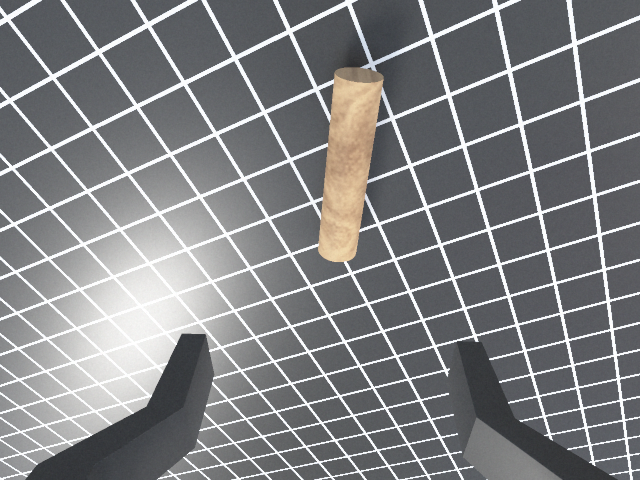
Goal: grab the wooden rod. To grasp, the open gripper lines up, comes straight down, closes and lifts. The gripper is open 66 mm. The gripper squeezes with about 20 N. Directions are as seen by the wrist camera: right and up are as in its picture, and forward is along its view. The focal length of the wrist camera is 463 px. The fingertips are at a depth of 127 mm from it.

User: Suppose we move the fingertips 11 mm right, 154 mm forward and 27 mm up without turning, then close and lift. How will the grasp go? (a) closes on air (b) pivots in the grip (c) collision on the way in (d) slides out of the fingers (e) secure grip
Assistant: e

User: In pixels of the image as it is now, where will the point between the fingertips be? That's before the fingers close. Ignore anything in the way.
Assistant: (342, 250)

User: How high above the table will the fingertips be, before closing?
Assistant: 13 mm

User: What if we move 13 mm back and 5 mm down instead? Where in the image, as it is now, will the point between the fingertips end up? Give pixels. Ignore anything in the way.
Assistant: (331, 393)

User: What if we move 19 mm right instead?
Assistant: (399, 358)

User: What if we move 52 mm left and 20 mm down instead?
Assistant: (139, 430)

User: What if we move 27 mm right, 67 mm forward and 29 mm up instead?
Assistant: (391, 247)

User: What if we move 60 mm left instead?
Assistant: (110, 358)

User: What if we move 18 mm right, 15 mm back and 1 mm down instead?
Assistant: (403, 378)

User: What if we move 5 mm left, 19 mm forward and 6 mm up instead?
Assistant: (313, 325)
